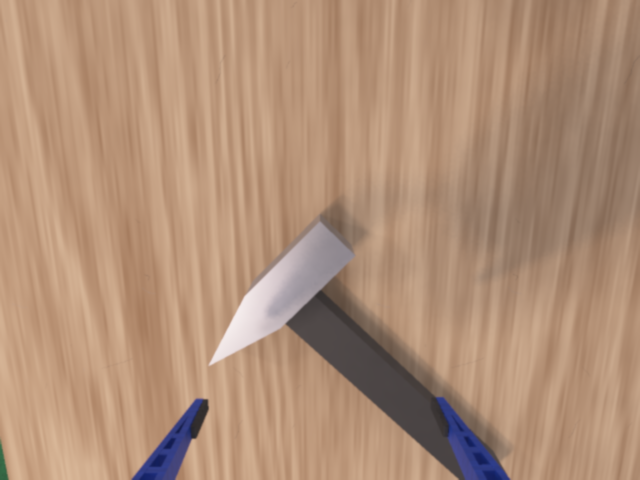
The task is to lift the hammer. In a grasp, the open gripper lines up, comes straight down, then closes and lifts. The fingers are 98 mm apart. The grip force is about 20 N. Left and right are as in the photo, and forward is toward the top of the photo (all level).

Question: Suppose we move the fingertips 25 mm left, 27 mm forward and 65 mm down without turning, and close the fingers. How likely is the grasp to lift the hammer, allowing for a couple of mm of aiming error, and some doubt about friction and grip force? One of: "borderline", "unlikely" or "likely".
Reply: borderline

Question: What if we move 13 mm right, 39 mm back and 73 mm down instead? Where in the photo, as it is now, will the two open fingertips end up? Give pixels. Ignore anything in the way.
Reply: (263, 387) and (415, 386)

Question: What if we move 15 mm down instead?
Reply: (216, 384) and (421, 383)

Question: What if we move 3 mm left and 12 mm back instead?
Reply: (204, 427) and (423, 426)

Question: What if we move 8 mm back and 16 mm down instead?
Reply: (218, 398) and (420, 397)
